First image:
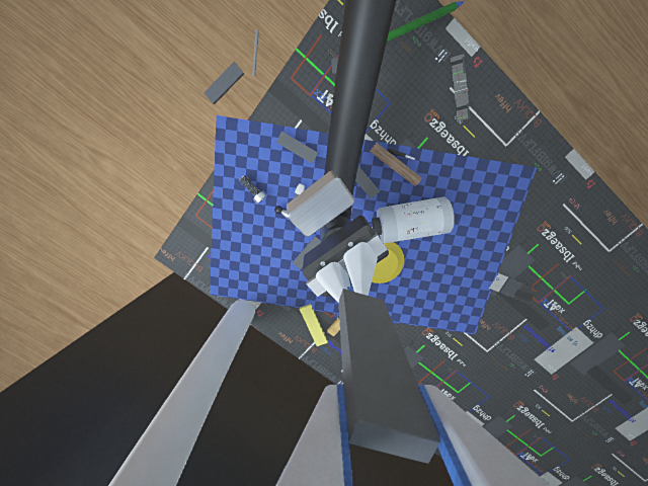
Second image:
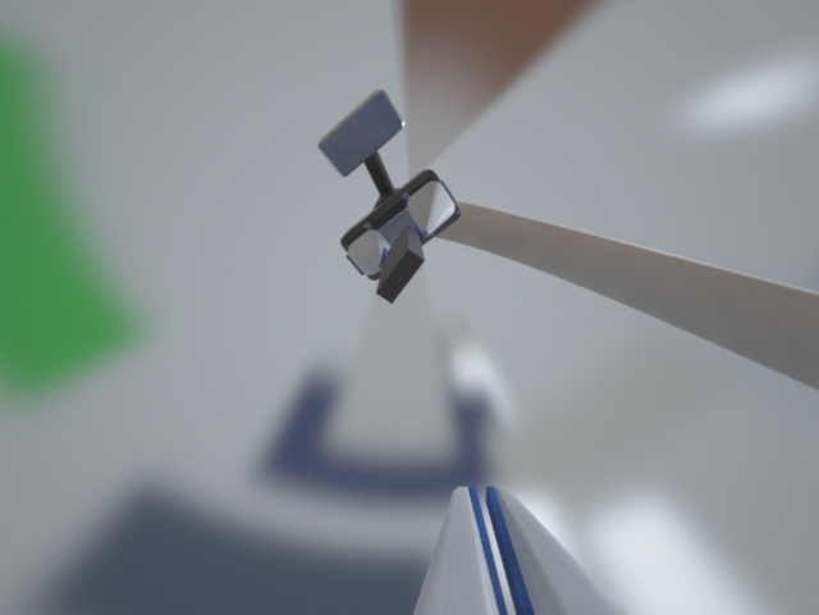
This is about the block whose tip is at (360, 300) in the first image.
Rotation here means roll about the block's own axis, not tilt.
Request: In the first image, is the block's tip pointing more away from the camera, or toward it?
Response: away
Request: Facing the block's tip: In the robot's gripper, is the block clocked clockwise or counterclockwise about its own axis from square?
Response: counterclockwise
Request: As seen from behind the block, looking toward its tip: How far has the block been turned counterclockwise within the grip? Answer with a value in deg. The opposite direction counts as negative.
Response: -17
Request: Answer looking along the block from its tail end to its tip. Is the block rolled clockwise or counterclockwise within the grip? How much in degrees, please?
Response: 17° clockwise
